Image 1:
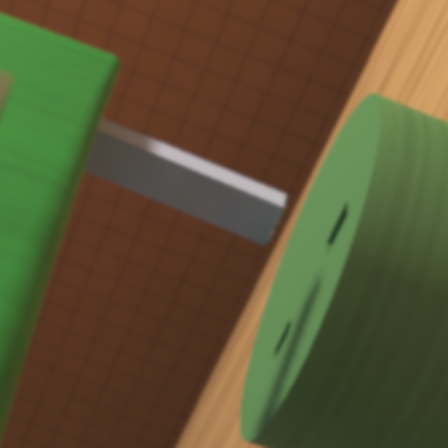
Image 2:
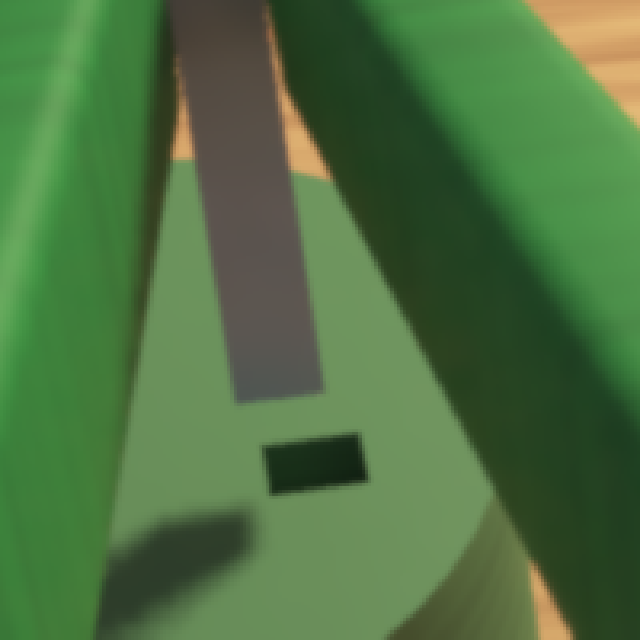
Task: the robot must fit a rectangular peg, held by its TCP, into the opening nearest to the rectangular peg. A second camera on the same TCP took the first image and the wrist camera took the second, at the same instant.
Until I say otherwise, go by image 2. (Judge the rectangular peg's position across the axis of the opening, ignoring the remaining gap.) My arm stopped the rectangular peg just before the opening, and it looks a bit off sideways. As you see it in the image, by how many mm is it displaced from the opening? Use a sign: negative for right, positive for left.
+1.9 mm

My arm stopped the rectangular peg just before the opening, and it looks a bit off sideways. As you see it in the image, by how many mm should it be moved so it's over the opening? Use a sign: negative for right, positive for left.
-1.9 mm

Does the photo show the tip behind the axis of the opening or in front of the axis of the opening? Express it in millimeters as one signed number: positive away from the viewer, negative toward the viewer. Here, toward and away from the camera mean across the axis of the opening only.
-0.7

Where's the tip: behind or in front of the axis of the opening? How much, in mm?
0.7 mm in front

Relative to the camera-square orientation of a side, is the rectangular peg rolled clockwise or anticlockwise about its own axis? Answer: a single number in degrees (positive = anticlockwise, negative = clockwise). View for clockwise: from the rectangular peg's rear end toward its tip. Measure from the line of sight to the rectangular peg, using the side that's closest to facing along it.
0

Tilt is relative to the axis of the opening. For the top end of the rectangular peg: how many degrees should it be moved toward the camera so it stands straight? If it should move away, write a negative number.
+2°

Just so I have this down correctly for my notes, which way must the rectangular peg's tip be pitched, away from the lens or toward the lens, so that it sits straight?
Away

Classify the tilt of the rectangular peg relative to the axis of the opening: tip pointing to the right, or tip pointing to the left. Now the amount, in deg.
1° left
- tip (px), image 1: (277, 220)
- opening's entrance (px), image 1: (336, 229)
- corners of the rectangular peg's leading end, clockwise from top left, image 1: (287, 195), (285, 207), (266, 246), (269, 233)
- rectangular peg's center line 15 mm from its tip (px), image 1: (187, 183)
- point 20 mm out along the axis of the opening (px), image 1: (216, 183)
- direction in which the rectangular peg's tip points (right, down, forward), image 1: [0.92, 0.39, 0.07]
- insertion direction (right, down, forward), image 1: [0.92, 0.37, 0.10]
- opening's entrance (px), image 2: (314, 463)
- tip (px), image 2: (277, 383)
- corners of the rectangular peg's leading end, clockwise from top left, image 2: (230, 370), (319, 359), (326, 396), (235, 408)
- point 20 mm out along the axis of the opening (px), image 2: (280, 262)
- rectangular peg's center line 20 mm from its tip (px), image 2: (243, 168)
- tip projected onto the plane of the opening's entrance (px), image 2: (293, 474)
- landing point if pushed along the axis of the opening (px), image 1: (331, 241)

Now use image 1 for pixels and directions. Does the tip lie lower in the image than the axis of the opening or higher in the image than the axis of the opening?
lower

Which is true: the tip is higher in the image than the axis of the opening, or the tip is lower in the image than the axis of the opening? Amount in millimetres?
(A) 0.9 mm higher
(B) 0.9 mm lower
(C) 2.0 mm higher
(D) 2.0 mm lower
D
